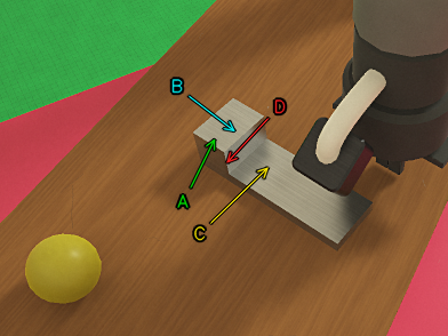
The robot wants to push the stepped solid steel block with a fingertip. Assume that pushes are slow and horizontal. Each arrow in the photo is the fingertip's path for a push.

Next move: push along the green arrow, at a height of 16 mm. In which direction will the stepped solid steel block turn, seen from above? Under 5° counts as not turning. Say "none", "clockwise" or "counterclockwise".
clockwise
